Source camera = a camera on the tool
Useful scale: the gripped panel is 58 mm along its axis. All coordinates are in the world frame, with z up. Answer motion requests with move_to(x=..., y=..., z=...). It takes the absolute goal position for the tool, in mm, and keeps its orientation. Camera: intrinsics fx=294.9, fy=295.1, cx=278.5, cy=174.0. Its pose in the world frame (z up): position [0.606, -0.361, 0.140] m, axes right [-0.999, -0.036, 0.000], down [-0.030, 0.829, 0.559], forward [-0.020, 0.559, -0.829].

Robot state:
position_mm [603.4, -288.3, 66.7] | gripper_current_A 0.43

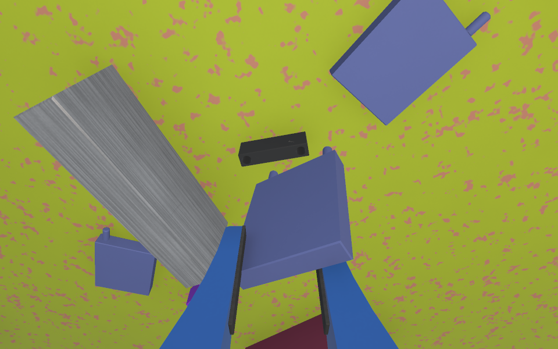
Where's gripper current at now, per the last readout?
0.43 A
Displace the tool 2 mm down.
move_to(x=603.4, y=-288.3, z=64.7)
